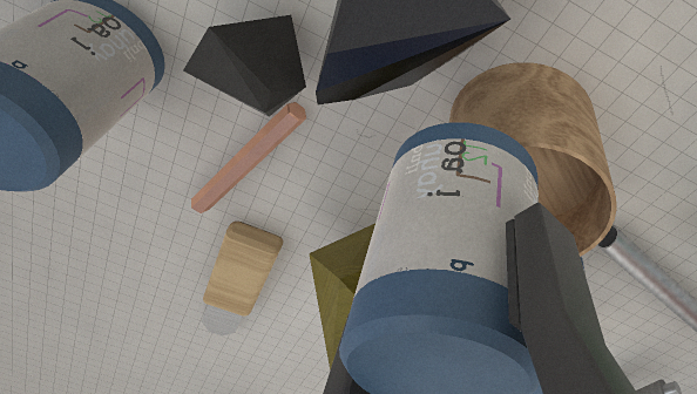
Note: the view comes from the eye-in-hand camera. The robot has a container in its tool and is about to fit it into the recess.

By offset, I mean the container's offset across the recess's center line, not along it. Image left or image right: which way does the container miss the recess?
Image left
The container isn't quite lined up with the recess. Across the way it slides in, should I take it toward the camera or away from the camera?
away
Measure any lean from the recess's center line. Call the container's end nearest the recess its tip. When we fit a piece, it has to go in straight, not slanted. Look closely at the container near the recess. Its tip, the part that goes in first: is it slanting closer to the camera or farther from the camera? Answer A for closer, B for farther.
A
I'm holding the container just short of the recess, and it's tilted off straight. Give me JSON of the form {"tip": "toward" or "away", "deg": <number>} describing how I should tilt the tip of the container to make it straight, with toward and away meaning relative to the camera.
{"tip": "away", "deg": 4}
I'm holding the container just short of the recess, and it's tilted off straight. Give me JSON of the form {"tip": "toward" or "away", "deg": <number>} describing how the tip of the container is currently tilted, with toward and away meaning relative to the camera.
{"tip": "toward", "deg": 4}
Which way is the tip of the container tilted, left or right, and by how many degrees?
Right, 2 degrees
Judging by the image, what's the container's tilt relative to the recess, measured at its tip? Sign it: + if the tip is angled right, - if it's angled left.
2°
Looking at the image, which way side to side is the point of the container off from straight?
Right
